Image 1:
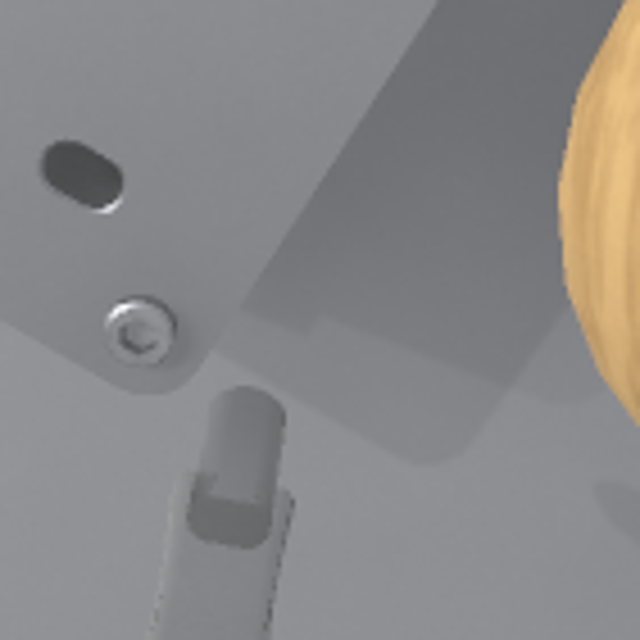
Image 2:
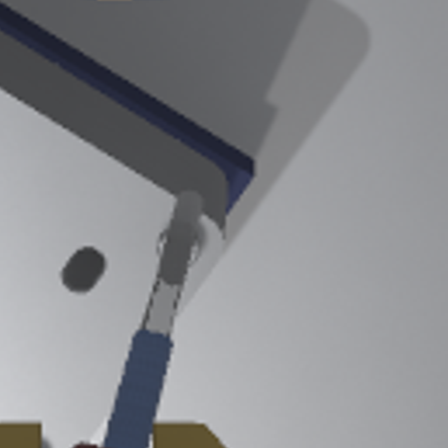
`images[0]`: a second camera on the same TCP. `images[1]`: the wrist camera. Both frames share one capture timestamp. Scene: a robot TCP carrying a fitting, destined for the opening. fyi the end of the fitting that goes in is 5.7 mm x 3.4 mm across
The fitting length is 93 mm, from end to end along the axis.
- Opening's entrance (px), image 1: (82, 176)
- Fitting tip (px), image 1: (250, 397)
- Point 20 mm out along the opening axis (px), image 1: (29, 288)
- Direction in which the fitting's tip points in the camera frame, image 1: [0.03, -0.23, 0.97]
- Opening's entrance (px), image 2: (83, 270)
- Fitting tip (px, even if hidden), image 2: (189, 203)
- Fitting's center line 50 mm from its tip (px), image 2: (144, 376)
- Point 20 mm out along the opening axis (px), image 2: (67, 340)
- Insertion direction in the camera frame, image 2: [0.09, -0.30, 0.95]
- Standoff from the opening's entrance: 8.0 mm
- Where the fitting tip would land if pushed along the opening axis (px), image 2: (192, 179)
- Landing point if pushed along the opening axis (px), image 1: (262, 349)
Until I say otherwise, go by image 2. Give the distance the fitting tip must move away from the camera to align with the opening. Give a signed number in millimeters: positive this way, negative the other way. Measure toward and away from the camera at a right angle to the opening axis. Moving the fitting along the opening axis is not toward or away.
15.5
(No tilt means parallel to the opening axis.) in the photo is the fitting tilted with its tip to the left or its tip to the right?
right
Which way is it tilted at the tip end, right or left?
right
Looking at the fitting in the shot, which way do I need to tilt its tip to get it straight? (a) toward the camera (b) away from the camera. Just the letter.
a
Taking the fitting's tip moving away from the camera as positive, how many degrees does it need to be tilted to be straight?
-2.3°
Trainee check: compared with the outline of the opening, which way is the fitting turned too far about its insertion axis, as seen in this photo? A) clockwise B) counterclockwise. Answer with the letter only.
B
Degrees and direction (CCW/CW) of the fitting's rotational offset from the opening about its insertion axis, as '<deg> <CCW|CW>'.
20.3 CCW
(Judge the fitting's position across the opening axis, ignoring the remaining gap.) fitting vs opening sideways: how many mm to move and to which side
11.8 mm, left
